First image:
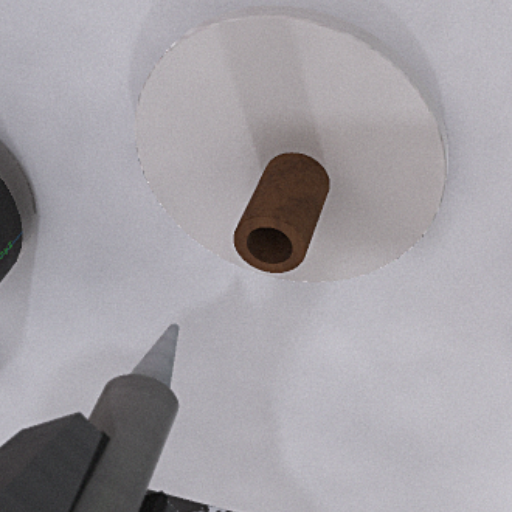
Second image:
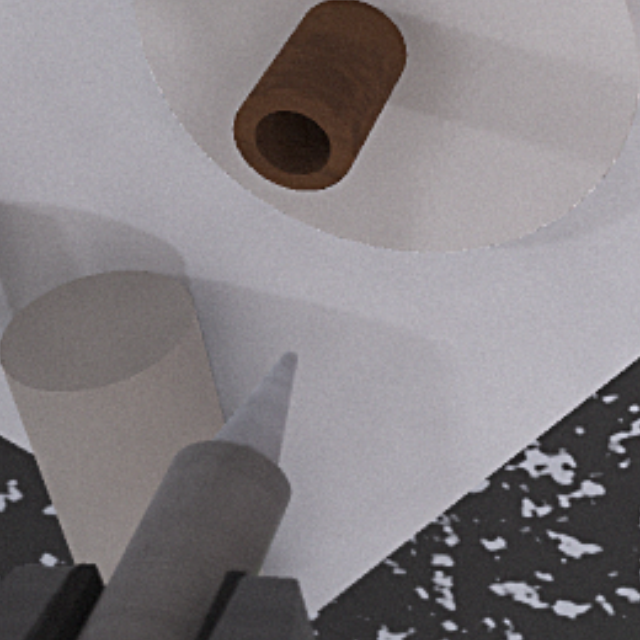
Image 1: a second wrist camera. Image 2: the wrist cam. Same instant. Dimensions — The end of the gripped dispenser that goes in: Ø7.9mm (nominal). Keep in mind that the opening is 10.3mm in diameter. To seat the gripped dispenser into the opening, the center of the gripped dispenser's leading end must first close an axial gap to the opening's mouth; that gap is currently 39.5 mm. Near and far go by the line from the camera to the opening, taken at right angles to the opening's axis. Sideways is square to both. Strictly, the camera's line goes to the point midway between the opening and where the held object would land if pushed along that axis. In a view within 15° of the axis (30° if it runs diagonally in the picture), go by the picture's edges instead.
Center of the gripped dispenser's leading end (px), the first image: [174, 326]
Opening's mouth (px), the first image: [269, 245]
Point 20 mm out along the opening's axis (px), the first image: [243, 306]
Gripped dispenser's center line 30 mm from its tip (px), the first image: [110, 469]
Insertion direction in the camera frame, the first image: [0.07, -0.54, 0.84]
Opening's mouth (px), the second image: [292, 143]
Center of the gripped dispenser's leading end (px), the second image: [290, 356]
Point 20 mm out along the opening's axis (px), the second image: [235, 234]
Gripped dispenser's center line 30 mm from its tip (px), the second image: [177, 594]
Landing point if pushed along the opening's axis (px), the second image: [393, 152]
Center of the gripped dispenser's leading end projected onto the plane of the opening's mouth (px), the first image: [240, 197]
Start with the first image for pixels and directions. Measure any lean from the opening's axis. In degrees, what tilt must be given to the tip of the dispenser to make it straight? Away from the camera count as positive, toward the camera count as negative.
-2°
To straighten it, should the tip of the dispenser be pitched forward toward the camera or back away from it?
The tip should be pitched forward toward the camera.
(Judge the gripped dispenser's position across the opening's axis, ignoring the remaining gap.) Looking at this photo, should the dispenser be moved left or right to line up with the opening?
It should be moved right.
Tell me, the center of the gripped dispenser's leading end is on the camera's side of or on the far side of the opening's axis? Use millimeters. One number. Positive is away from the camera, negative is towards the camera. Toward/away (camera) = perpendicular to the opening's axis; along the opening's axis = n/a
-9
